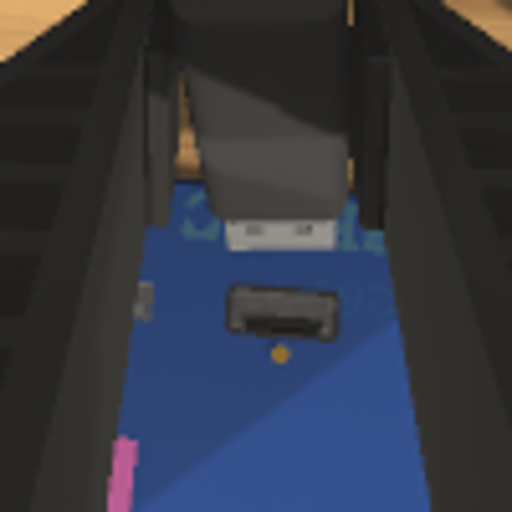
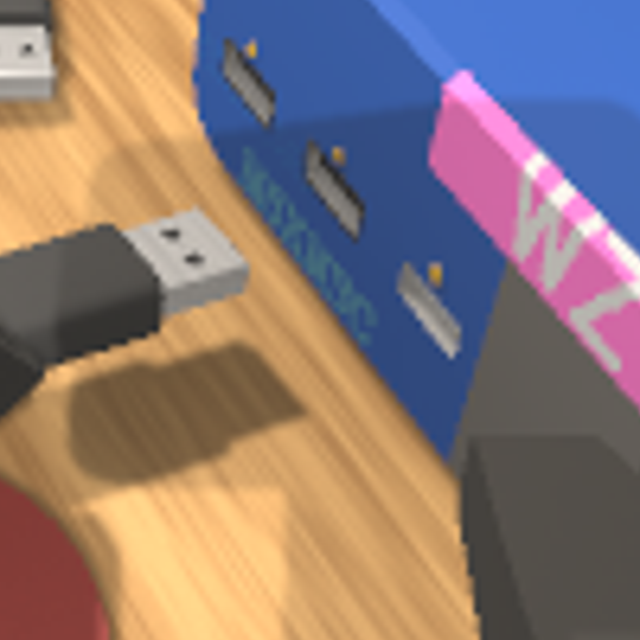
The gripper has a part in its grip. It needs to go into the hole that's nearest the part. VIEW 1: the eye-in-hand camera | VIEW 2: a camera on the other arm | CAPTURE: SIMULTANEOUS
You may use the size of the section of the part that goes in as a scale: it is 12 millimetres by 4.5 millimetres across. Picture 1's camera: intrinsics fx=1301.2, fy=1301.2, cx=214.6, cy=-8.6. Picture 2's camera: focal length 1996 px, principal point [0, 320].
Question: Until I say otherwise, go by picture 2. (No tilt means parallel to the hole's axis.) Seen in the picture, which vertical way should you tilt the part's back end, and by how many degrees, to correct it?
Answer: Up, 2.9°

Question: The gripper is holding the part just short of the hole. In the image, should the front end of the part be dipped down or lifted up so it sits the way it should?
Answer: down

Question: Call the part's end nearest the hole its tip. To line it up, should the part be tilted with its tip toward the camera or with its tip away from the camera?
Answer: Tilt it 2.2° with its tip toward the camera.

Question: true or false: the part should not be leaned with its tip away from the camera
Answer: true

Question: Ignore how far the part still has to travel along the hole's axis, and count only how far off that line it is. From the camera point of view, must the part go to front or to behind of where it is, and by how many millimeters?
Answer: To front, 2.6 mm

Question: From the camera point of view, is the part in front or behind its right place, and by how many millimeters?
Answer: Behind, 2.6 mm

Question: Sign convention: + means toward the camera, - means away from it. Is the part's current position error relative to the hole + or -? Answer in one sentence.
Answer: The error is -.

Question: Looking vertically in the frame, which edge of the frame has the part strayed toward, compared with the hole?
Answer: The bottom edge

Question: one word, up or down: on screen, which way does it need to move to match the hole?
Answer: up
